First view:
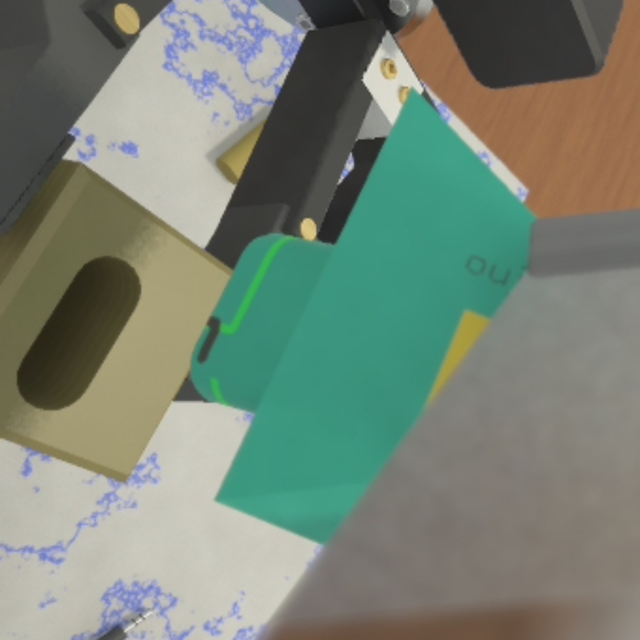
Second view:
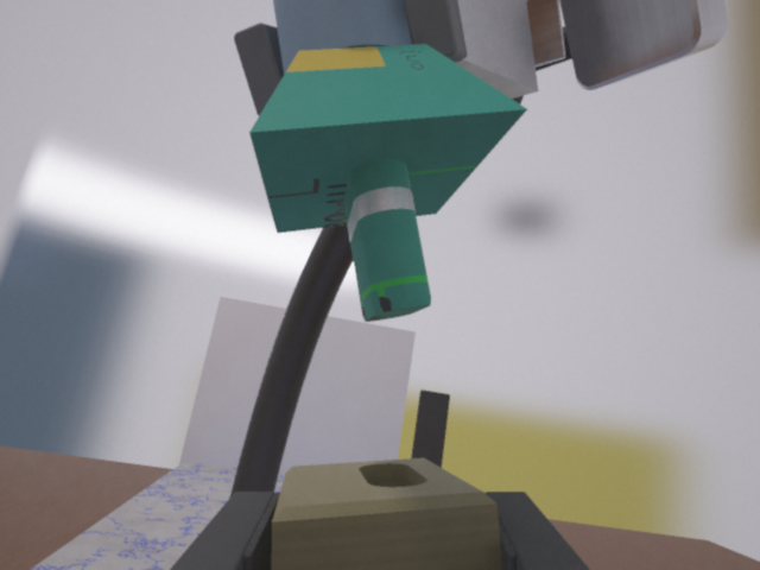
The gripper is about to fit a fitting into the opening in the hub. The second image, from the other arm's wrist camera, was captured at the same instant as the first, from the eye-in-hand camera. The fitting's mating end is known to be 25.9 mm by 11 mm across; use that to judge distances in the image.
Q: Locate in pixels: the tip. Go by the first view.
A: (242,315)
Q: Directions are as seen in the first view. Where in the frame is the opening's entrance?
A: (82,332)
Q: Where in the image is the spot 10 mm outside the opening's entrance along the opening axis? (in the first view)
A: (120,345)
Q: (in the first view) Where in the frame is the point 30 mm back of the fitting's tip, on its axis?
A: (424,359)
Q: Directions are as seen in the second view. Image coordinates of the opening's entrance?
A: (390,473)
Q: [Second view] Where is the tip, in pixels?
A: (395,314)
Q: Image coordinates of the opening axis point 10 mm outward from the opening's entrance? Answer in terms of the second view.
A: (388,422)
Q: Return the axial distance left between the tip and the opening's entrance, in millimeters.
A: 31.0 mm
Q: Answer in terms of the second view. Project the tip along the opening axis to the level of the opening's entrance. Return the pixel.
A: (402,482)
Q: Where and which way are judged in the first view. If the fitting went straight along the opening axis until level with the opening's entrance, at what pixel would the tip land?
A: (111,278)
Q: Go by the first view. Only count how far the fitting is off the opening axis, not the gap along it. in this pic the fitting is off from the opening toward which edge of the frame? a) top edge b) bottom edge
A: a
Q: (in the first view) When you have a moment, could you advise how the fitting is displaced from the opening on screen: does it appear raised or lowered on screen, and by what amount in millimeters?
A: Raised, 9.5 mm
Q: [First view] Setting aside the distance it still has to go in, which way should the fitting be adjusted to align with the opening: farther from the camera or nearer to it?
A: Nearer
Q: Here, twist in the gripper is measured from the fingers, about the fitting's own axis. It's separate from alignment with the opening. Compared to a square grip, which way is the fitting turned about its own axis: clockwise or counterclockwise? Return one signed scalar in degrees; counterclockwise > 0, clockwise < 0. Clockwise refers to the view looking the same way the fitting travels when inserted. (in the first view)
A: 31.6
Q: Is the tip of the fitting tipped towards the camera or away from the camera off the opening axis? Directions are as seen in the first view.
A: Towards
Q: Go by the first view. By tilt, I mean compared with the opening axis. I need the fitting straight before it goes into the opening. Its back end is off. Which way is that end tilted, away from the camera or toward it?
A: Away from the camera.
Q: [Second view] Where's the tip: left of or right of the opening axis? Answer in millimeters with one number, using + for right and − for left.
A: 2.3
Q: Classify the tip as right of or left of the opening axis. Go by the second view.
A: Right
